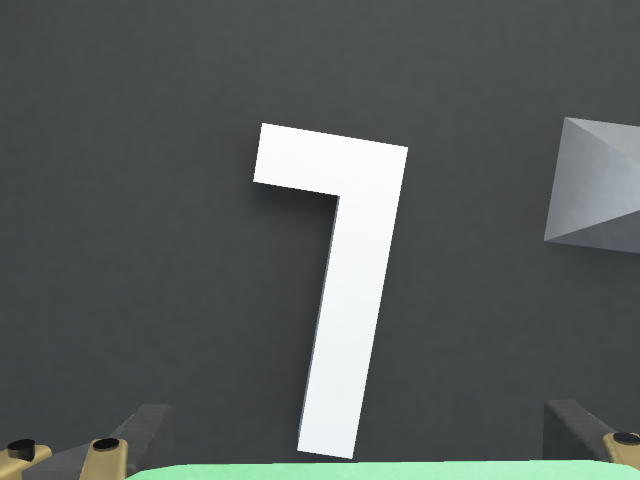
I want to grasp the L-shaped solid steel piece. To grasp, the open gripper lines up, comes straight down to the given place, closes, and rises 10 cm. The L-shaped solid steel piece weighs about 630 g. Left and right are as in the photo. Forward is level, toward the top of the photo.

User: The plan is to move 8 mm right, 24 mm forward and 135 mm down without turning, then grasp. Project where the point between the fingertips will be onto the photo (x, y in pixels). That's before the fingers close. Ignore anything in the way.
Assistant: (356, 257)

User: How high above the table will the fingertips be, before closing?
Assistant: 10 mm

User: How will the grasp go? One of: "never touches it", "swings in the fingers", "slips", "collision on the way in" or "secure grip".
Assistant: secure grip

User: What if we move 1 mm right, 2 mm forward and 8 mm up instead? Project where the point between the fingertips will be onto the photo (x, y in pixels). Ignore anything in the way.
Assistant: (368, 467)

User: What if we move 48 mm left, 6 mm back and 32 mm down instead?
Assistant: (169, 427)

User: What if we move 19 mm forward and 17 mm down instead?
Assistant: (354, 352)

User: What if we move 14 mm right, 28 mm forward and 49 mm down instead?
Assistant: (394, 287)

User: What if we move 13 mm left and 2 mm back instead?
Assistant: (299, 467)

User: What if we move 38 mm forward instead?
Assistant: (360, 288)

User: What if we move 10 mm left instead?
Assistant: (313, 459)
